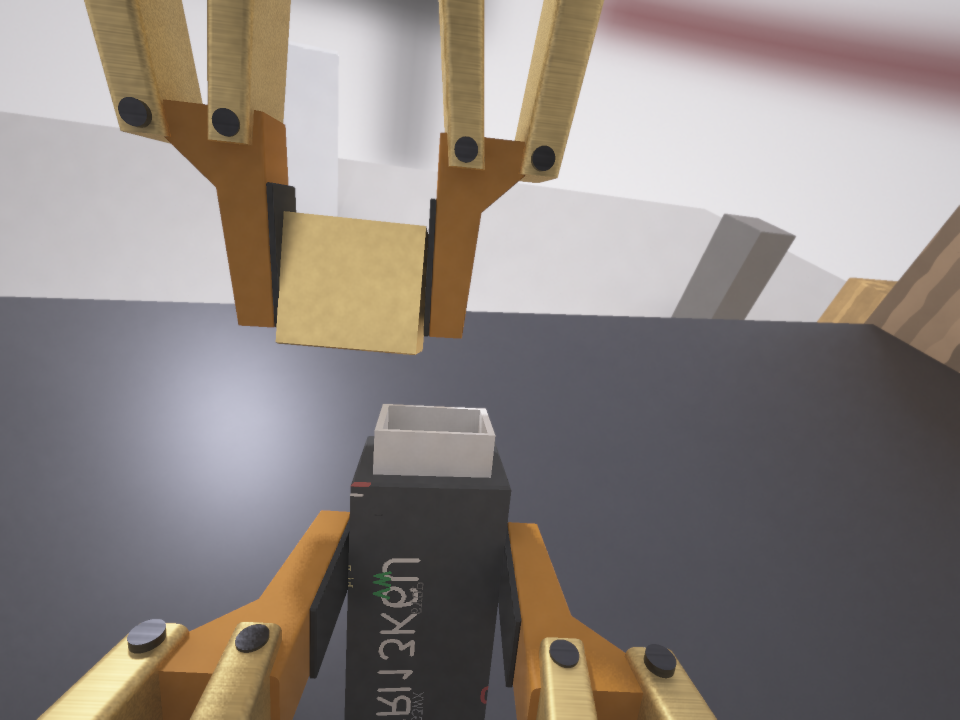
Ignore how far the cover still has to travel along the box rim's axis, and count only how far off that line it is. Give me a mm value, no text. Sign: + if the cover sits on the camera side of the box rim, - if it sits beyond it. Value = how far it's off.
-9.8
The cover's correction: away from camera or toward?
Toward the camera.
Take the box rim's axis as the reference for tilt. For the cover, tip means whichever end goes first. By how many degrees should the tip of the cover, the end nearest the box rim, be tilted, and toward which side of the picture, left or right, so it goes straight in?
2° to the right
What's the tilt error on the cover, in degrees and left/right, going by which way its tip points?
2° left
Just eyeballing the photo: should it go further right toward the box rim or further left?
It should go further right.
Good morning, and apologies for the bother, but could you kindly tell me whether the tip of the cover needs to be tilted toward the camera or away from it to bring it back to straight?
Away
